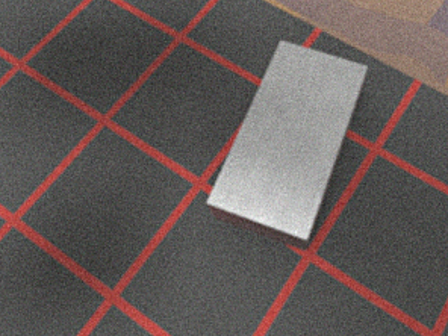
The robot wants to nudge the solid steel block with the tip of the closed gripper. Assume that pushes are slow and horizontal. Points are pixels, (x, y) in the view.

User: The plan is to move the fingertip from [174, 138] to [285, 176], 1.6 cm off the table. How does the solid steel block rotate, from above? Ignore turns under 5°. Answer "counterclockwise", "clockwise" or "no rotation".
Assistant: counterclockwise

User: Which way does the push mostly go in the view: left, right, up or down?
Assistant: right
